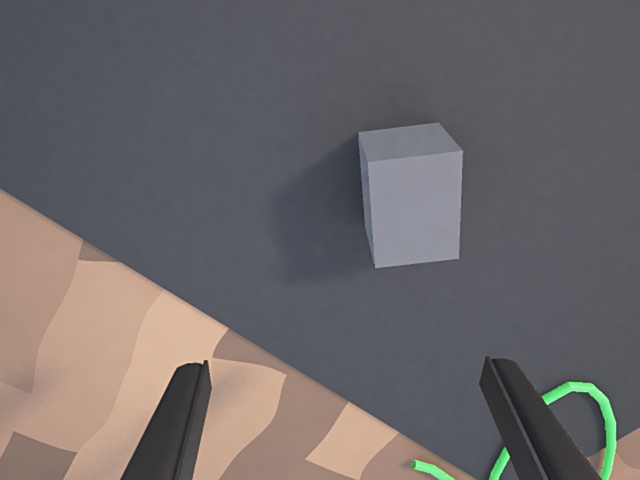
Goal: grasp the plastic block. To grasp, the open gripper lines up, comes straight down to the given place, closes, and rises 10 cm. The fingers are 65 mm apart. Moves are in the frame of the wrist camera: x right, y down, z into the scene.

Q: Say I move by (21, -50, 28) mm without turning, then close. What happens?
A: It's held firmly, and lifts cleanly.
